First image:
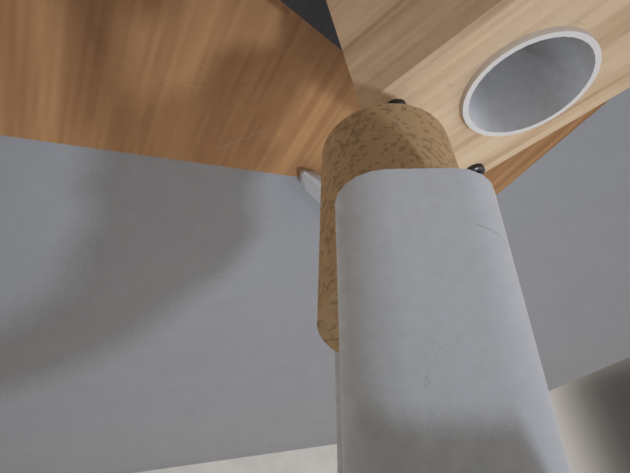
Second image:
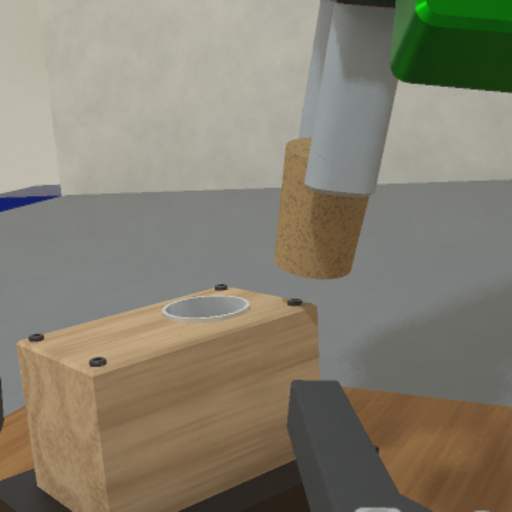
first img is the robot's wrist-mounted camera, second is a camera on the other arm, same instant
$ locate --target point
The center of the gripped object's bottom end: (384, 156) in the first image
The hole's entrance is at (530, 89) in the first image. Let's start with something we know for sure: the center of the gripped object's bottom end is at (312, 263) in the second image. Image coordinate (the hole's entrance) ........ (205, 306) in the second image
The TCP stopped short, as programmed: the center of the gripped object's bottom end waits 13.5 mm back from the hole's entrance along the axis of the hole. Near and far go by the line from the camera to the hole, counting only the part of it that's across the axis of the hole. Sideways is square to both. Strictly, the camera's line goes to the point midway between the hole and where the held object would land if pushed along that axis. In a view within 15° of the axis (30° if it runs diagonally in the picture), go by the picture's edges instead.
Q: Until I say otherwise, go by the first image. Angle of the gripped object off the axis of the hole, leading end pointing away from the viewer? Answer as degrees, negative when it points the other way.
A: 14.7
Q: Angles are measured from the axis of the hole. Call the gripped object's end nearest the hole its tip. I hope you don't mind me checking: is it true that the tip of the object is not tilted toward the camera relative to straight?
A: Yes
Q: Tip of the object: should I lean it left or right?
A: Left.
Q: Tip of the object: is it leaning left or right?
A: Right.
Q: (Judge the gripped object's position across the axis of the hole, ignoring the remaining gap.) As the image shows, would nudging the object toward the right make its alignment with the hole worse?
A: No
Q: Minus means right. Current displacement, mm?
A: 33.5 mm
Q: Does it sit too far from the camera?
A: No.
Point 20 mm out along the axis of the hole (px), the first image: (567, 156)
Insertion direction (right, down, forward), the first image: [-0.20, -0.85, 0.49]
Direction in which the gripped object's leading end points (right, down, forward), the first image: [-0.01, -0.75, 0.66]
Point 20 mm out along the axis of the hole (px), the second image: (201, 252)
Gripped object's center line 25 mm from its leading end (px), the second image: (324, 195)
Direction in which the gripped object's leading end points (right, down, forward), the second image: [-0.05, 0.87, 0.49]
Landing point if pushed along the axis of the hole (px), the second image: (313, 300)
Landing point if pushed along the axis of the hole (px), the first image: (369, 109)
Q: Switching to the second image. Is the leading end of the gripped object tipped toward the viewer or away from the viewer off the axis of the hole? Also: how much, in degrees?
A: Away, 11.3°
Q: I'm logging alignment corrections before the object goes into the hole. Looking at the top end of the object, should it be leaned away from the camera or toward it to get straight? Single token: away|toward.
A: away
